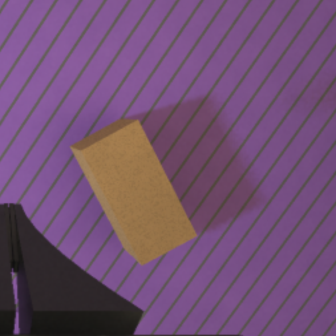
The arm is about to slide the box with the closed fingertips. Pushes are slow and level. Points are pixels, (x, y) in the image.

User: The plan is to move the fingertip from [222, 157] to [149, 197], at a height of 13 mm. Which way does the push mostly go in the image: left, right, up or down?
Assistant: left

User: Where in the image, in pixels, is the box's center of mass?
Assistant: [130, 189]

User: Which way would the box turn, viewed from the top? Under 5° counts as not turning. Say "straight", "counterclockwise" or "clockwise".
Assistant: clockwise
